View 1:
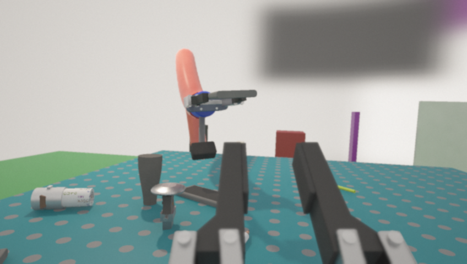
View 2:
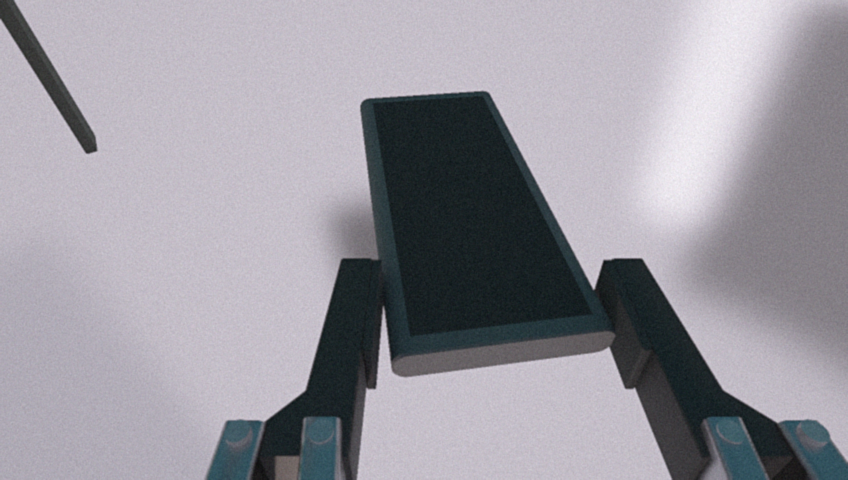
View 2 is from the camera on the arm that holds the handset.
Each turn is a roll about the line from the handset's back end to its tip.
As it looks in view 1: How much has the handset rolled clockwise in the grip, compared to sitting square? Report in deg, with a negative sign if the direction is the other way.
0
